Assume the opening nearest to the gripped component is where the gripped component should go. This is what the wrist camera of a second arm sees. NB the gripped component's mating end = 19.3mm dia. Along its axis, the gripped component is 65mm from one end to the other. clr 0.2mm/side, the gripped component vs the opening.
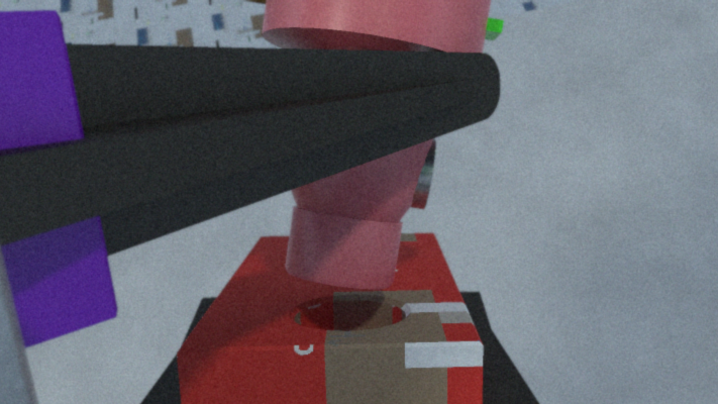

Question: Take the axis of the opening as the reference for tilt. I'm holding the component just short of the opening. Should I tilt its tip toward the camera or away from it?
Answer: Away from the camera.

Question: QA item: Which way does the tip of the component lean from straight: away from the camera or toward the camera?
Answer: The tip leans 6° toward the camera.

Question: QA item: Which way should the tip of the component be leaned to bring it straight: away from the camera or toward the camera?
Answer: The tip should be leaned 6° away from the camera.

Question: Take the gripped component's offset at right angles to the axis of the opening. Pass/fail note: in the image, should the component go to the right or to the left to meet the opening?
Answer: To the right

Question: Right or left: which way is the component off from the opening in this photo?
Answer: It's off to the left.

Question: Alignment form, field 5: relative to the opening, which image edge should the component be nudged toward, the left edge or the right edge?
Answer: Right edge

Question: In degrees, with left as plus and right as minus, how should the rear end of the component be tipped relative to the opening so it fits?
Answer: +10°

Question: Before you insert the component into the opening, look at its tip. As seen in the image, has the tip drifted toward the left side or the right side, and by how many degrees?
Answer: The left side, 10 degrees

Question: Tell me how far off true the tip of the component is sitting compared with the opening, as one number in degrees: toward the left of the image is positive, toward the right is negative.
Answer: 10°

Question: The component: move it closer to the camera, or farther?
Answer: Closer

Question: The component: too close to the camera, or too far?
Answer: Too far

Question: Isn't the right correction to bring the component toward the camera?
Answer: Yes
